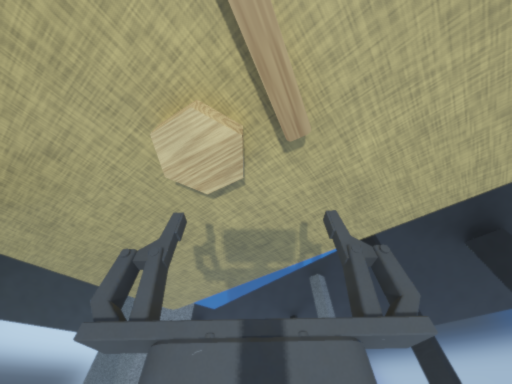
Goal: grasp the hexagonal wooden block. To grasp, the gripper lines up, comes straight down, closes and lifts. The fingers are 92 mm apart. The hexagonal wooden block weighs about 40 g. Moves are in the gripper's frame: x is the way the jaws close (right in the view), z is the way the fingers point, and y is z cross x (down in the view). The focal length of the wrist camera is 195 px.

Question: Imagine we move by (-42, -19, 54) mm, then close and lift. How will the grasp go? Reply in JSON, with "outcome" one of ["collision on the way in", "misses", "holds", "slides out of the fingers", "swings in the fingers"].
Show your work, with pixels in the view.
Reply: Open fingertips: (145, 151) and (259, 150)
Their height above the table: 10 mm
Way in: clear.
The fingers overlap it by 8 mm from their tips.
Width at the pads: 65 mm
Once gripped, the pads press on it head-on.
Weight: about 40 g
Center of mass: (202, 152), 2 mm horizontally from the middle of where it's gripped
The pads can hold that.
Answer: {"outcome": "holds"}

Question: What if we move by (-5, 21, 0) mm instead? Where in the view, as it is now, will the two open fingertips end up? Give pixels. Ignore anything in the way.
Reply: (186, 236) and (311, 234)

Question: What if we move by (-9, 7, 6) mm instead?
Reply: (177, 217) and (306, 215)

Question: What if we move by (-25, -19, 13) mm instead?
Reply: (144, 182) and (285, 180)

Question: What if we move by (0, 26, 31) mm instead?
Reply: (202, 210) and (307, 208)
